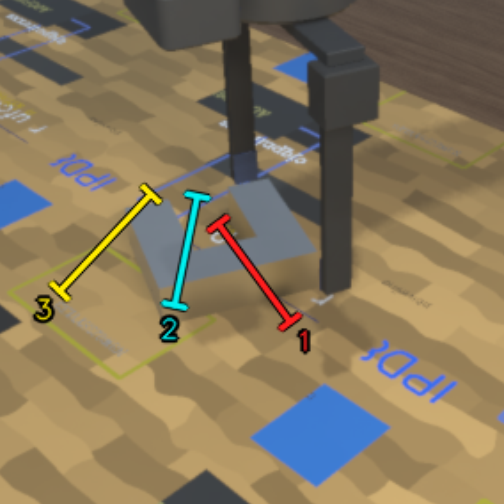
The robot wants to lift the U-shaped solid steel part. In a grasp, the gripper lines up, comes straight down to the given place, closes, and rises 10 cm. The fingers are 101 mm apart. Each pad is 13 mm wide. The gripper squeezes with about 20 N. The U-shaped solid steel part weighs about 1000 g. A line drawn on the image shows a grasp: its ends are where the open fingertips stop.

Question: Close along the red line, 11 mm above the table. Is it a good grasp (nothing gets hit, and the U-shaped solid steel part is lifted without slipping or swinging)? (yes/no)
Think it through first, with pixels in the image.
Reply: Open fingertips: (218, 223) and (290, 321)
Way in: clear.
The fingers overlap it by 14 mm from their tips.
Width at the pads: 26 mm
Once gripped, the pads press on it head-on.
Weight: about 1000 g
Center of mass: (222, 252), 25 mm horizontally from the middle of where it's gripped
The pads can hold that.
Answer: yes
